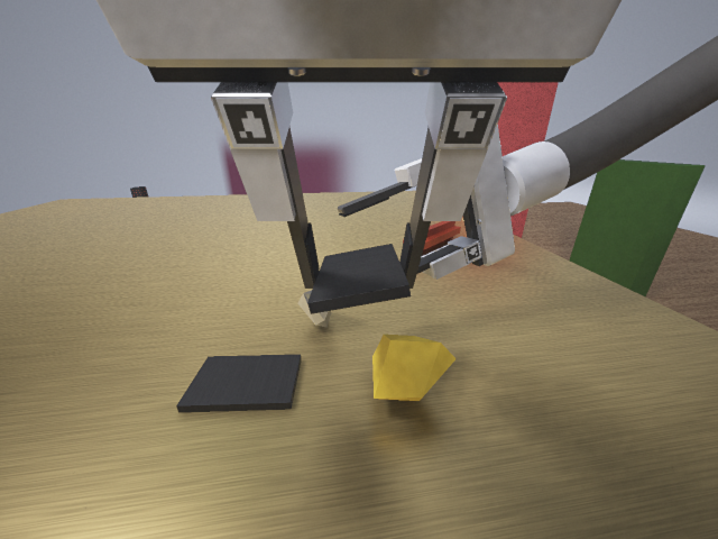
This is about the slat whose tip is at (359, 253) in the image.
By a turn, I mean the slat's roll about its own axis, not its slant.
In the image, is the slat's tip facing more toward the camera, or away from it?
Away
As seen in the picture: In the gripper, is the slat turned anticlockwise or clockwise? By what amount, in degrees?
Anticlockwise, 11°
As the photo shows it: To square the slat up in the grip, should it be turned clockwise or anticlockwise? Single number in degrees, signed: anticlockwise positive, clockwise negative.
-11
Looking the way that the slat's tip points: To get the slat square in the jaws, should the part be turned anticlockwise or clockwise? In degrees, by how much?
Clockwise, 11°
